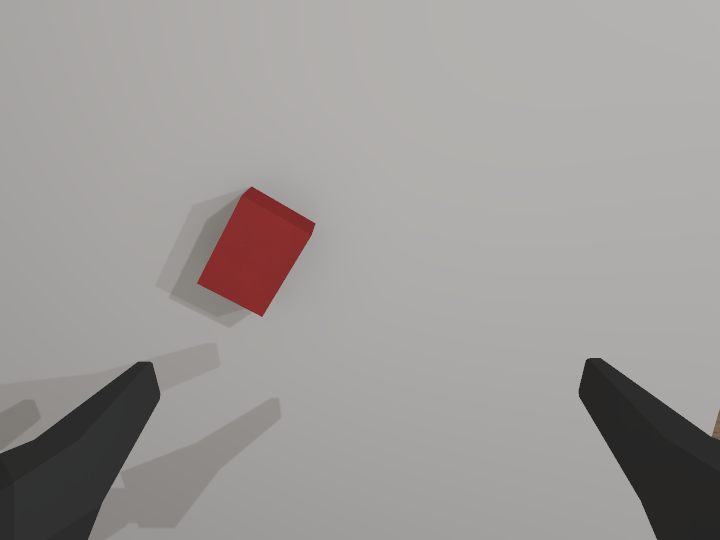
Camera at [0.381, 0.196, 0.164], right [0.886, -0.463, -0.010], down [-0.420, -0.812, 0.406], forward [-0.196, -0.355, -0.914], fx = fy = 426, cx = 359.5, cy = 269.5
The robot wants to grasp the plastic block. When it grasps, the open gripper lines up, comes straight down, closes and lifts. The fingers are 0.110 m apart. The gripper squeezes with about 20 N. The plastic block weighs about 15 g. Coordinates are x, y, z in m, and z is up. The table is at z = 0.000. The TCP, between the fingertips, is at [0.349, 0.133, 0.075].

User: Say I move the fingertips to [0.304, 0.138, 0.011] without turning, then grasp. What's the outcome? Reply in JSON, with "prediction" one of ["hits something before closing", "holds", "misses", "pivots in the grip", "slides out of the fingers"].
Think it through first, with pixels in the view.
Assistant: Open fingertips: [132, 310] and [397, 308]
Their height above the table: 0.011 m
Way in: clear.
The fingers overlap it by 0.004 m from their tips.
They meet a corner or a slope.
That's too steep for friction to hold.
Answer: {"prediction": "slides out of the fingers"}
